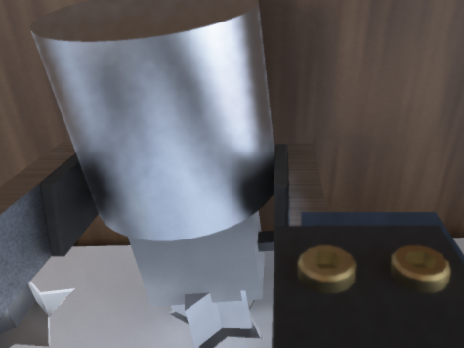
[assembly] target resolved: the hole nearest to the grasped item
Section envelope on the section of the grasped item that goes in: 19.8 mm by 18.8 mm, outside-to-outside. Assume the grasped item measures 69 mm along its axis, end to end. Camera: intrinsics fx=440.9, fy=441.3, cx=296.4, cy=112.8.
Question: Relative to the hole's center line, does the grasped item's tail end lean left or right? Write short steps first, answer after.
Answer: Tip at (217, 308)
50 mm back along its center line: (173, 117)
If it were straight, that would be at (196, 126)
The difference has a component of 22.4 px left
At about 6.03 px/mm, that's 22.4 / 6.03 = 3.7 mm
Its tail end leans asin(3.7 / 50) = 4° that way, so its tip points right
So: left

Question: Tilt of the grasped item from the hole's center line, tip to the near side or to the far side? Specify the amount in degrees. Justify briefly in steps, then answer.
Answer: Tip at (217, 308)
50 mm back along its center line: (173, 117)
If it were straight, that would be at (196, 126)
The difference has a component of 12.3 px to the far side
At about 3.15 px/mm, that's 12.3 / 3.15 = 3.9 mm
Its tail end leans asin(3.9 / 50) = 4° that way, so its tip points to the near side
So: 4° to the near side

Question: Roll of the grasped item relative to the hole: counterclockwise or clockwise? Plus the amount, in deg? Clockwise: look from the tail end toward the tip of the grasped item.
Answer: 2° clockwise

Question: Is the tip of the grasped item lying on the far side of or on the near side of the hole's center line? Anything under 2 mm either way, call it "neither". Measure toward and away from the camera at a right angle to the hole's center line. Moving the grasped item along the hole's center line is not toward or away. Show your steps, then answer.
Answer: Tip at (217, 308), hole at (220, 310)
Gap along the axis ≈ 2.4 mm
Pushed straight in, it lands at (218, 314)
Its miss has a component of 3.0 px to the near side
Scale that way ≈ 3.86 px/mm
Offset = 3.0 / 3.86 = 0.8 mm
So: neither

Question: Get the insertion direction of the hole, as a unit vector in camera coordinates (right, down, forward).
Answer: [-0.02, 0.85, 0.53]

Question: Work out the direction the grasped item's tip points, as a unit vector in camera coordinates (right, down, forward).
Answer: [0.07, 0.87, 0.48]
